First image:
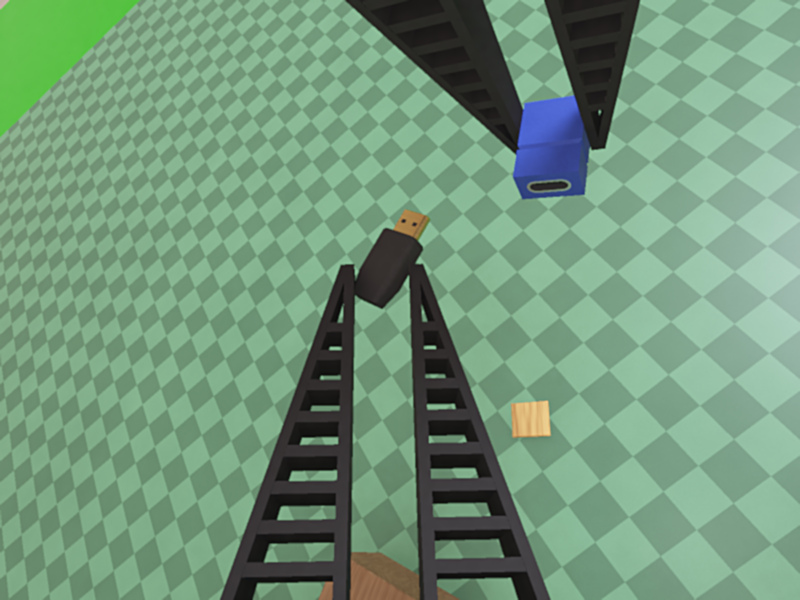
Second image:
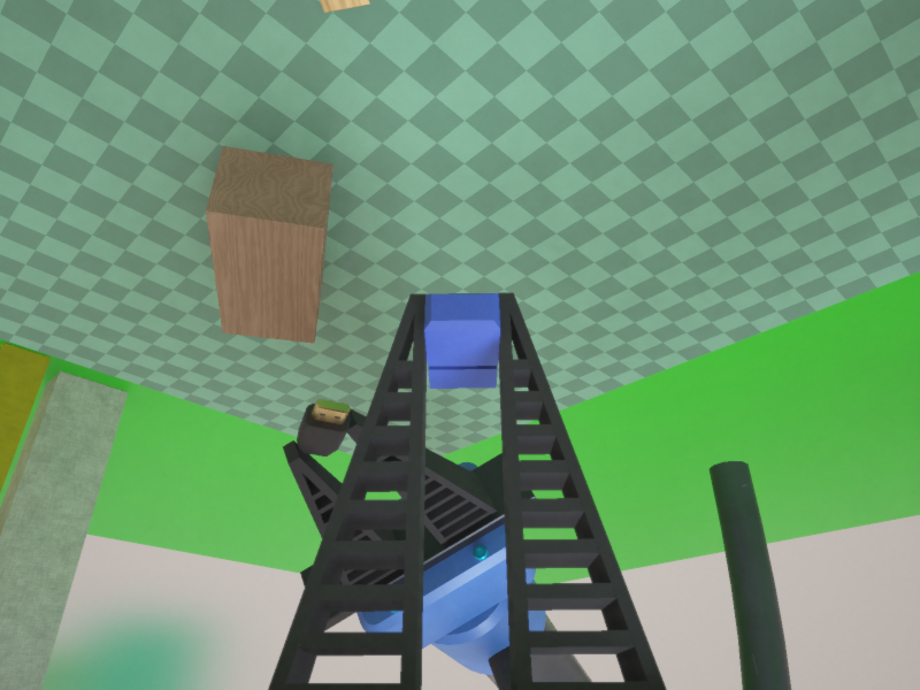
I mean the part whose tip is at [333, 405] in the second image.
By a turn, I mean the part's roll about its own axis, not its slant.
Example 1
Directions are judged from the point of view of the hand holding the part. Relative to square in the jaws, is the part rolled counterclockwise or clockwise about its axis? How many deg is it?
Counterclockwise, 34°
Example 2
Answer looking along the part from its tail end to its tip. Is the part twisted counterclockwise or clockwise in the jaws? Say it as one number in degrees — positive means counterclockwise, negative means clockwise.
34
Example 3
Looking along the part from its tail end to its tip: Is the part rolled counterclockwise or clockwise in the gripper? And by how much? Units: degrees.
Counterclockwise, 34°
